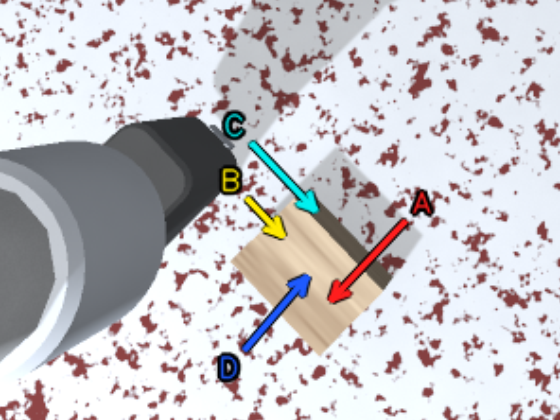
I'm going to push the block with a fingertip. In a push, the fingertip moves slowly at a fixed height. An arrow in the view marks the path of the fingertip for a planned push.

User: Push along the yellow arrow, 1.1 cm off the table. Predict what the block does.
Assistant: It slides along with almost no turn.
